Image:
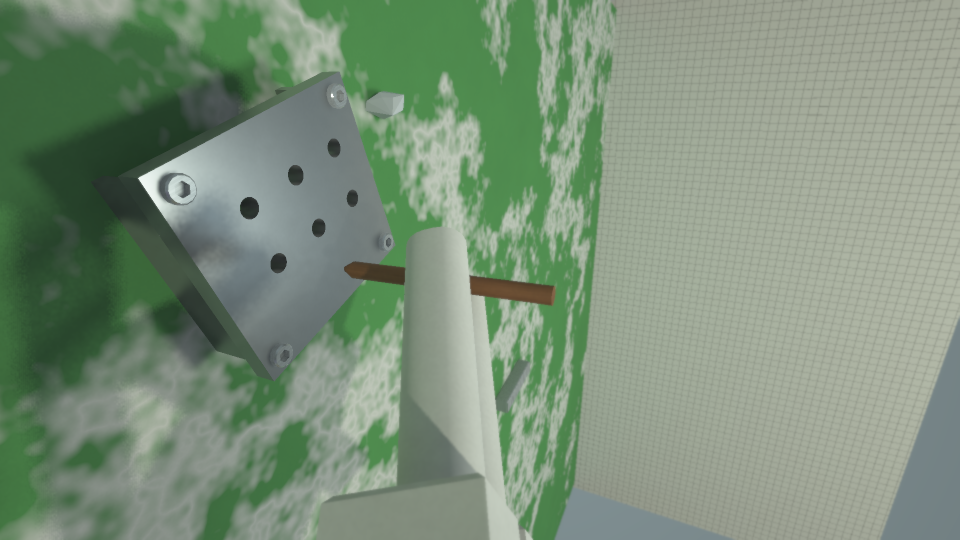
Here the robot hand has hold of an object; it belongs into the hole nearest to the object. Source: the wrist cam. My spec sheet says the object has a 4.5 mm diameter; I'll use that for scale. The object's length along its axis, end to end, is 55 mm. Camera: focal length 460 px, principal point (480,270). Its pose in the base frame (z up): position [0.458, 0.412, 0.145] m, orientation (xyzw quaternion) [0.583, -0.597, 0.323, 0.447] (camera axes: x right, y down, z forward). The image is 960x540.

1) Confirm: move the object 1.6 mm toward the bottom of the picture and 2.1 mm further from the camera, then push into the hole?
Not yet. That move goes the wrong way. Tilt the object's tail end 4° nearer to the camera, pivoting on its tip. Shift the object 1.6 mm toward the bottom of the picture and 2.1 mm nearer to the camera. Then slide it straight in.
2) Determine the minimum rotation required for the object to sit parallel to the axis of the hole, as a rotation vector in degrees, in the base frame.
[-4, -1, 0]
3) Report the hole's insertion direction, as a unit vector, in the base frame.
[0.00, 0.00, -1.00]
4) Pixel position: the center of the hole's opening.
(278,263)
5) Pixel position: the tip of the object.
(345,268)
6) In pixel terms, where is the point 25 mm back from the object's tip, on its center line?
(431,279)
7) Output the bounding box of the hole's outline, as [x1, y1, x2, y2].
[270, 252, 286, 273]
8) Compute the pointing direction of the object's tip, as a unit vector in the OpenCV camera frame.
[-0.94, -0.11, 0.32]
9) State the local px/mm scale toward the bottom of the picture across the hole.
3.6
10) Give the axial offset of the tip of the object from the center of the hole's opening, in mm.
21.1
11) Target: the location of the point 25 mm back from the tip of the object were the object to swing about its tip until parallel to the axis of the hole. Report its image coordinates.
(427,282)
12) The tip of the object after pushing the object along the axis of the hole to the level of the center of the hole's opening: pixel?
(285,258)
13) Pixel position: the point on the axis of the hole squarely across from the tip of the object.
(339,273)
